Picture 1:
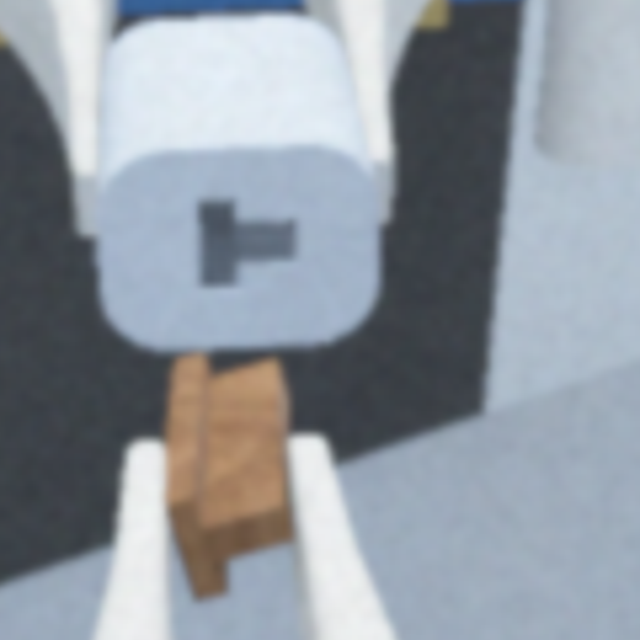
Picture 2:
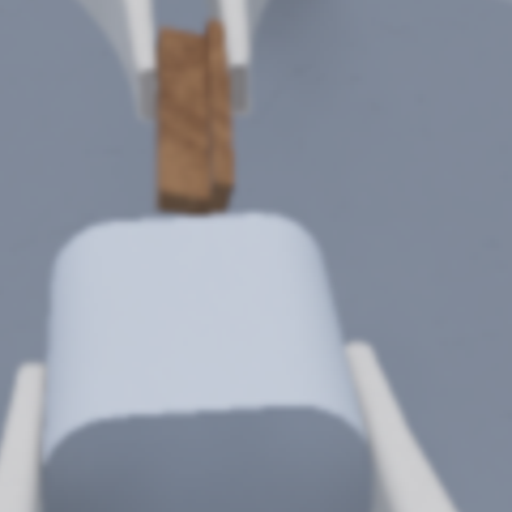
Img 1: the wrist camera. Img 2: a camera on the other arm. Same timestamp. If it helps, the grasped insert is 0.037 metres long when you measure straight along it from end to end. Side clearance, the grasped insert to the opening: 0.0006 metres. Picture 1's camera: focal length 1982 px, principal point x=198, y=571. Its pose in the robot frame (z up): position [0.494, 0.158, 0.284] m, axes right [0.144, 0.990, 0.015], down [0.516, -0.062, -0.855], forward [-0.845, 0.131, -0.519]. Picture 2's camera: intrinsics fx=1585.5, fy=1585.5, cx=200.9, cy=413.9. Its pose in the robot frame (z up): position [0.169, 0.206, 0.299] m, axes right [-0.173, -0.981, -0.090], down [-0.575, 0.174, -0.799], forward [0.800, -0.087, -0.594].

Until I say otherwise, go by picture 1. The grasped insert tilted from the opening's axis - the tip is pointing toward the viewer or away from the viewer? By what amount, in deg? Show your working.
Tip at x=235, y=389
30 mm back along its center line: x=233, y=506
If it were straight, that would be at x=251, y=580
The difference has a component of 69.6 px toward the viewer
At about 10.8 px/mm, that's 69.6 / 10.8 = 6.4 mm
Its back end leans asin(6.4 / 30) = 12° that way, so its tip points away from the viewer
Final answer: Away, 12°
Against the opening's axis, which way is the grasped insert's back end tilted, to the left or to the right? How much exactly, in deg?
Left, 2°
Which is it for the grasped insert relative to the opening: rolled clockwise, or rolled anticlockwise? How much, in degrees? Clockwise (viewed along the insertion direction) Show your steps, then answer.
Across its tip, its midline runs from x=190, y=402 to x=281, y=376
Matched to the opening, that would run from x=188, y=390 to x=283, y=388
So it's rolled about 15° anticlockwise
Final answer: Anticlockwise, 15°
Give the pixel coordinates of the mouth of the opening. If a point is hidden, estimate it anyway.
x=247, y=244
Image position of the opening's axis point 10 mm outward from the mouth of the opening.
x=252, y=289
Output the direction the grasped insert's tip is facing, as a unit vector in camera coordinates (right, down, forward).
[0.02, -0.38, 0.92]
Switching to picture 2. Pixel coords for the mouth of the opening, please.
x=181, y=309
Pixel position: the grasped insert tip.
x=192, y=207
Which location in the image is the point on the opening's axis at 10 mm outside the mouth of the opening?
x=177, y=265
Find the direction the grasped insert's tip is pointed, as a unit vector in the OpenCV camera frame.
[0.02, 0.71, -0.70]
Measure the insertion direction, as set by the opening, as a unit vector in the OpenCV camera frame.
[0.05, 0.54, -0.84]
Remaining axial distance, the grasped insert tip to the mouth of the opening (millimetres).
27.1 mm
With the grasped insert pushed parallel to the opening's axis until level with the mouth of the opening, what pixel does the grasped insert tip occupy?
x=204, y=318
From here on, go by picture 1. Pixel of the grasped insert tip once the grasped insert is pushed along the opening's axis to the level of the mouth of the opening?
x=224, y=257
